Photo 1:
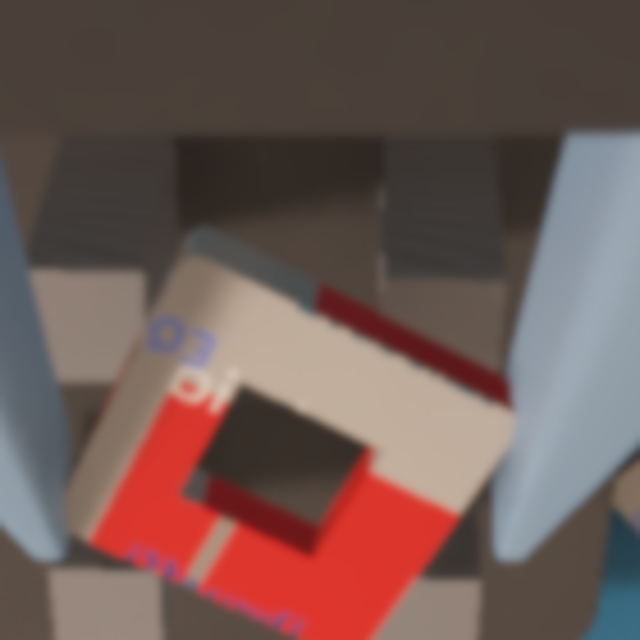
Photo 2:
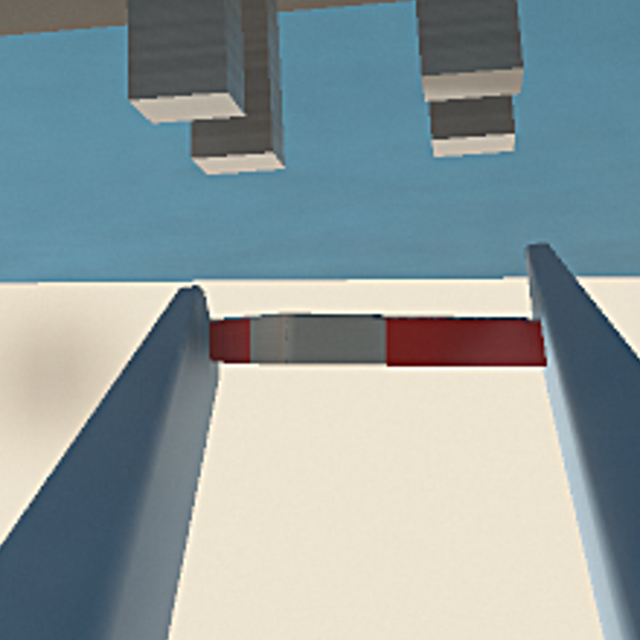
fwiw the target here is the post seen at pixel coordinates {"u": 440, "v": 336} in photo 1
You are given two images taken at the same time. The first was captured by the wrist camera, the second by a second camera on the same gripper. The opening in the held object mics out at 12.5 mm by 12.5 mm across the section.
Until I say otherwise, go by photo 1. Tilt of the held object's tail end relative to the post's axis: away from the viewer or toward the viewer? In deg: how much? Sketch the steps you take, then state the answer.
Leading end at (285, 440)
10 mm back along its center line: (269, 513)
If it were straight, that would be at (279, 508)
The difference has a component of 5.8 px away from the viewer
At about 10.94 px/mm, that's 5.8 / 10.94 = 0.5 mm
Its tail end leans asin(0.5 / 10) = 3° that way, so its leading end points toward the viewer
Answer: 3° away
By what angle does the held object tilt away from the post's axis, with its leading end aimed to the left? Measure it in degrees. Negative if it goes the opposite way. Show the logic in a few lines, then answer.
Leading end at (285, 440)
10 mm back along its center line: (269, 513)
If it were straight, that would be at (279, 508)
The difference has a component of 9.6 px to the left
At about 12.91 px/mm, that's 9.6 / 12.91 = 0.7 mm
Its tail end leans asin(0.7 / 10) = 4° that way, so its leading end points to the right
Answer: -4
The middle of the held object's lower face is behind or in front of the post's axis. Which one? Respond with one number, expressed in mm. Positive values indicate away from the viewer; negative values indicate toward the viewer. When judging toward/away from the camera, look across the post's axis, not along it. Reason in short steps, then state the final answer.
Photo 1: leading end at (285, 440), post at (440, 336)
Photo 2: leading end at (369, 318), post at (472, 85)
Let g be the gap along the axis, d the offset away from photo 1's camera, and s the offset to the right in photo 1
s ≈ -13.1 mm
In photo 1 it looks 7.6 mm out along the axis: 0.47 g + 0.88 d + 0.07 s = 7.6
In photo 2 it looks 23.7 mm out along the axis: 0.97 g + 0.25 d = 23.7
Solving: g = 25.4 mm, d = -3.9 mm
Answer: -3.9
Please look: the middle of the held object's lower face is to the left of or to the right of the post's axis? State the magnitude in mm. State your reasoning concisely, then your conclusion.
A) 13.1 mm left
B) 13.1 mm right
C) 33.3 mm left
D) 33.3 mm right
Leading end at (285, 440), post at (440, 336)
Gap along the axis ≈ 25.7 mm
Pushed straight on, it lands at (298, 290)
Its miss has a component of 142.9 px to the left
Scale that way ≈ 10.95 px/mm
Offset = 142.9 / 10.95 = 13.1 mm
Answer: A
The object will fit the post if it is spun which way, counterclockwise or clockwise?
counterclockwise
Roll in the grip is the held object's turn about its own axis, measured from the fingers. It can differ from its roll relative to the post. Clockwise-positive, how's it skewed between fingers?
+26°
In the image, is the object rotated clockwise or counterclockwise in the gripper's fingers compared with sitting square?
clockwise
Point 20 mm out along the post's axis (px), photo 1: (442, 451)
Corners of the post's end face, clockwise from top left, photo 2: (421, 76), (523, 68), (520, 93), (425, 101)
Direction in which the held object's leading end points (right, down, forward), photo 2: [0.01, -0.98, 0.22]
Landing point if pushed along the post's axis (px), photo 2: (355, 85)
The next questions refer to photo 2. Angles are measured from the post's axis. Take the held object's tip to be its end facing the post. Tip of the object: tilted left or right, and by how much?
Right by 4°
